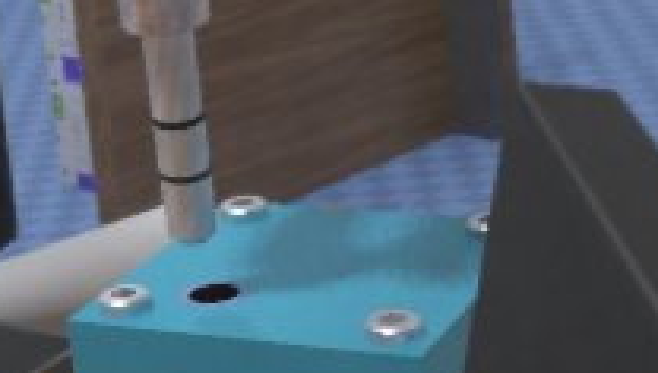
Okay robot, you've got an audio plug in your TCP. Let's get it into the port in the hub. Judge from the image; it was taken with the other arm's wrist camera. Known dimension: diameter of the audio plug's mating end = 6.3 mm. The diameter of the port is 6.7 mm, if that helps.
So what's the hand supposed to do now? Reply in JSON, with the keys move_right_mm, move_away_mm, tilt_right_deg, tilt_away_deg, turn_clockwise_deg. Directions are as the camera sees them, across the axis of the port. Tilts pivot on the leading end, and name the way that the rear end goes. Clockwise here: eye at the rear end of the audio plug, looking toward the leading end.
{"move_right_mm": 1.8, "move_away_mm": 1.2, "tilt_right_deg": 1, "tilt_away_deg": 8, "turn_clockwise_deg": 0}
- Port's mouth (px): (214, 293)
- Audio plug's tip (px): (193, 237)
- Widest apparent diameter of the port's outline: 52 px
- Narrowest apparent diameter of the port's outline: 19 px
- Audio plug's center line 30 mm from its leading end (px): (165, 19)
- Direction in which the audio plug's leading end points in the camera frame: [0.14, 0.93, 0.33]
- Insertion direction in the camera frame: [0.12, 0.97, 0.20]
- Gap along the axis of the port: 8.3 mm
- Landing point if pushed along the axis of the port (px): (200, 298)
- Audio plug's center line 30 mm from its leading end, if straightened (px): (167, 9)
